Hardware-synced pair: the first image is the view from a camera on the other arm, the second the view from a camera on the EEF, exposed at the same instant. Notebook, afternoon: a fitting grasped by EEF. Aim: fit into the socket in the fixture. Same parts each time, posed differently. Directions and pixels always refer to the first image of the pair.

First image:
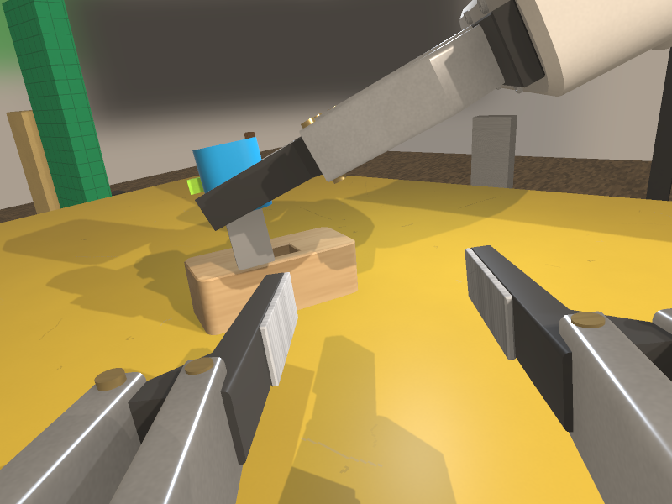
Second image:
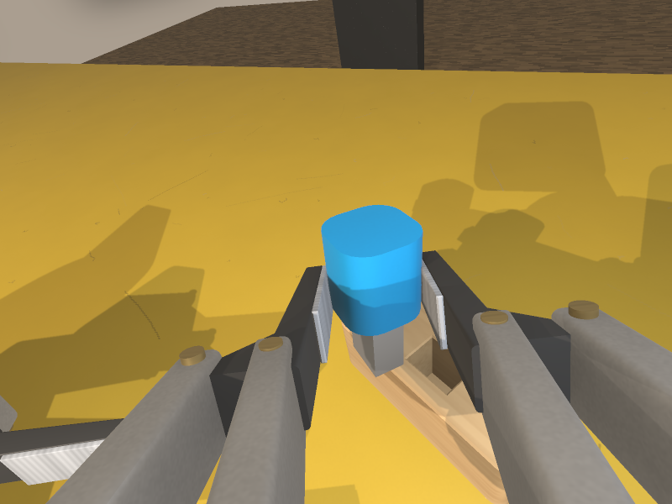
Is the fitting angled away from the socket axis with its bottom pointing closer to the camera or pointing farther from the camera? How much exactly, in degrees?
5.9° closer
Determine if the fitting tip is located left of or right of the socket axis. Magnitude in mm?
10 mm left
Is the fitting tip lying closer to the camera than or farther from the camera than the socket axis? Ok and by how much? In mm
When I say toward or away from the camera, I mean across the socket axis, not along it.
18 mm closer
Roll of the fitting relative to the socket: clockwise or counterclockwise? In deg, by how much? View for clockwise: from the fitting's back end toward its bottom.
11.4° clockwise
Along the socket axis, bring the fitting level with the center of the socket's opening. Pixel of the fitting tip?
(256, 267)
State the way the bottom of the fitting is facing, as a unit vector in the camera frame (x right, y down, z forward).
[0.20, 0.94, 0.27]

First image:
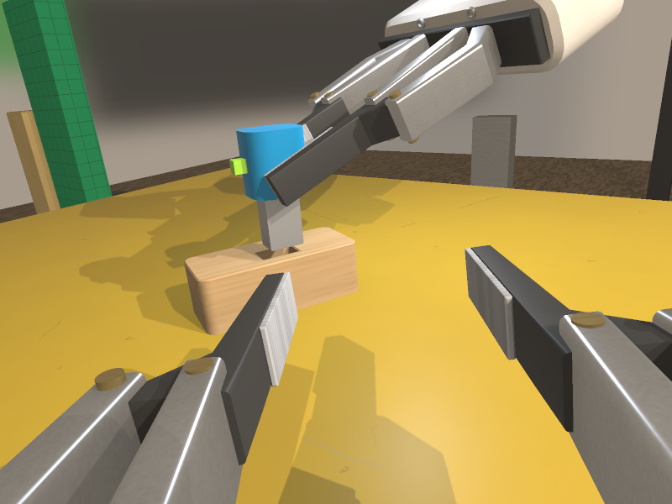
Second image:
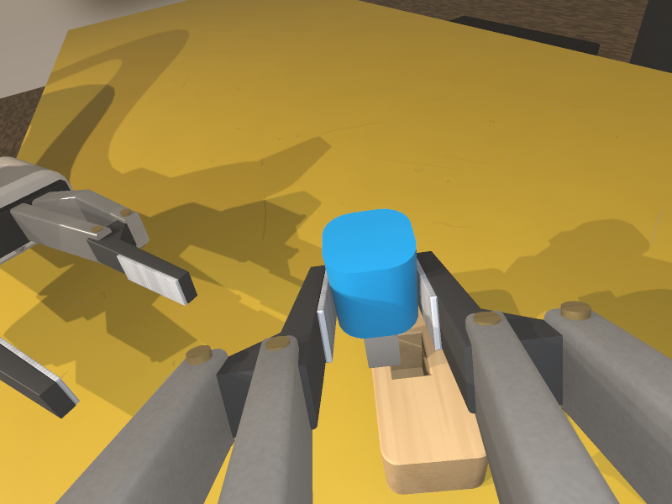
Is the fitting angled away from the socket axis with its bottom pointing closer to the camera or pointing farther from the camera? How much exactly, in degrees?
0.0°
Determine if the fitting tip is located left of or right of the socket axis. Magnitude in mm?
3 mm right
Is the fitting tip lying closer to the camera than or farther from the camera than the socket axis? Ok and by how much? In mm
8 mm closer
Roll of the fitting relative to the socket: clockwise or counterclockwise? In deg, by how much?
0.0°
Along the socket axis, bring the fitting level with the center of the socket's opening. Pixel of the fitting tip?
(284, 256)
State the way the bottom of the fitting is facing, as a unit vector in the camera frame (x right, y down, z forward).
[0.07, 0.93, 0.35]

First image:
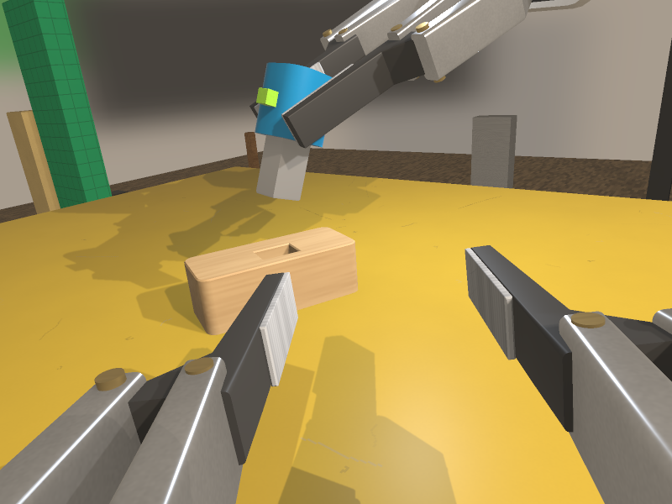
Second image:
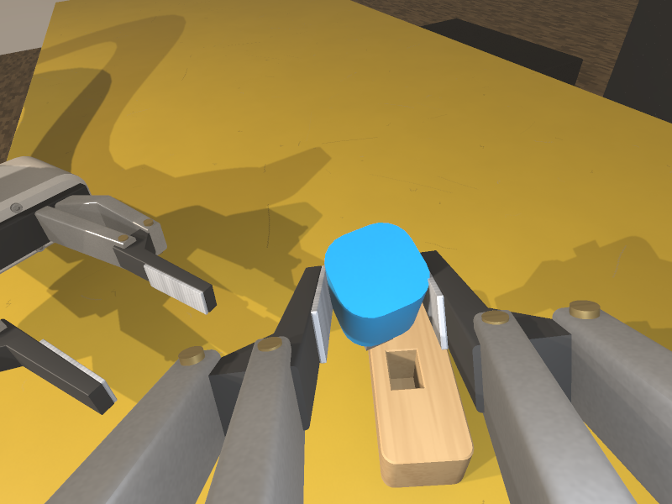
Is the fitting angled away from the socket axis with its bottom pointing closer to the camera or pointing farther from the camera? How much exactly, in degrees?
7.6° closer
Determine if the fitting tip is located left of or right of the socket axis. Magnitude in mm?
3 mm right
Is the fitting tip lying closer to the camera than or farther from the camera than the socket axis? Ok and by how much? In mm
13 mm closer
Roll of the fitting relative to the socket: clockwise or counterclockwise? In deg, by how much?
20.1° counterclockwise
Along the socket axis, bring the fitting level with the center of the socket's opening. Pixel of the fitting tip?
(285, 260)
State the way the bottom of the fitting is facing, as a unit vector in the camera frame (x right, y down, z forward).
[-0.21, 0.96, 0.18]

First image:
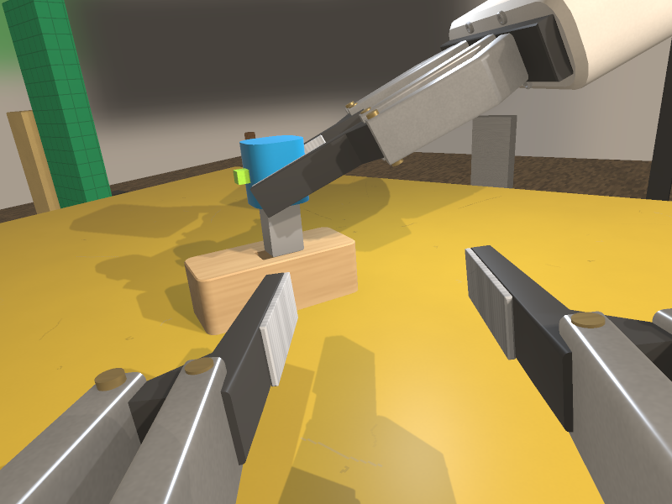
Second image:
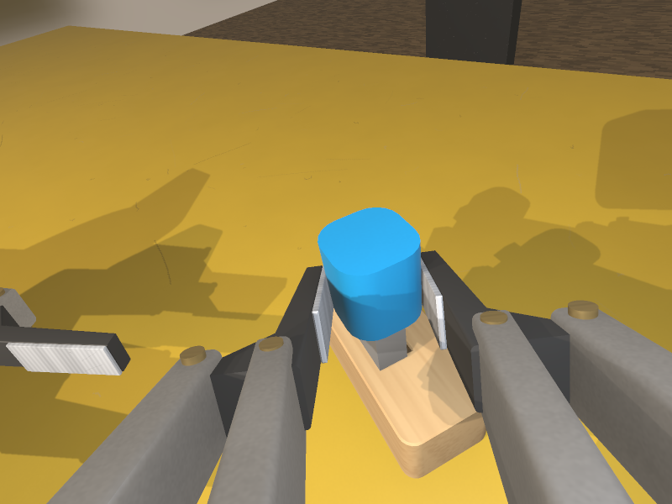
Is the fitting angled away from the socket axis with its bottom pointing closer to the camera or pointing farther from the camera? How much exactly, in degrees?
0.0°
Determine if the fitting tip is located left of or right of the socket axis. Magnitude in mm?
4 mm right
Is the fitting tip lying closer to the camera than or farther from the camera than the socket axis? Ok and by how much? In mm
1 mm closer
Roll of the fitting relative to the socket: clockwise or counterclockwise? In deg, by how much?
0.2° clockwise
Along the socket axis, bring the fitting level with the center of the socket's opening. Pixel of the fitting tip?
(284, 250)
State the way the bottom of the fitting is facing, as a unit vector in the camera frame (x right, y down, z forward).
[0.07, 0.93, 0.35]
